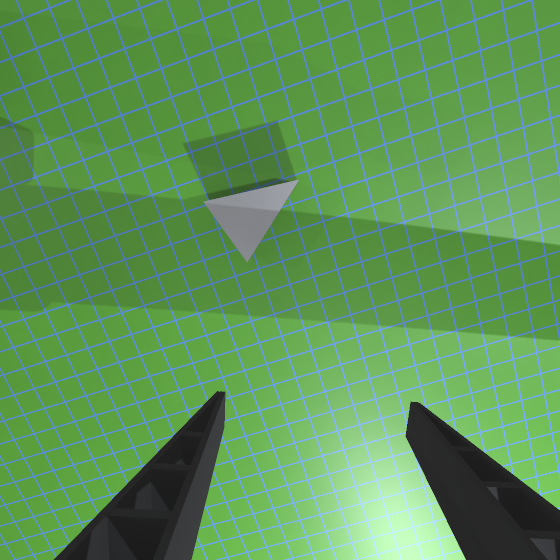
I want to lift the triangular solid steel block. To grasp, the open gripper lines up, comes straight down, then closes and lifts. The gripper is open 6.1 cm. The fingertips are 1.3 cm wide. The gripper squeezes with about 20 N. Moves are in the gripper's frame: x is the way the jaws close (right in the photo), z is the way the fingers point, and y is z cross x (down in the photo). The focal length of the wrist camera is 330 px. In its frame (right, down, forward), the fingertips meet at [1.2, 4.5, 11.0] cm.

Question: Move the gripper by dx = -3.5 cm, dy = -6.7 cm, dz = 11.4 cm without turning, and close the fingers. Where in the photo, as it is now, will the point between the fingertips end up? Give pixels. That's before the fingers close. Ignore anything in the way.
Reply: [250, 208]

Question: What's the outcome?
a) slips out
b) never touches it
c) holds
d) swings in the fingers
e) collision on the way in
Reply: c

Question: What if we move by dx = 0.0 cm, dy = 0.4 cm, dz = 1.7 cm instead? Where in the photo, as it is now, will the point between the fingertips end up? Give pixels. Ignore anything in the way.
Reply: [311, 398]
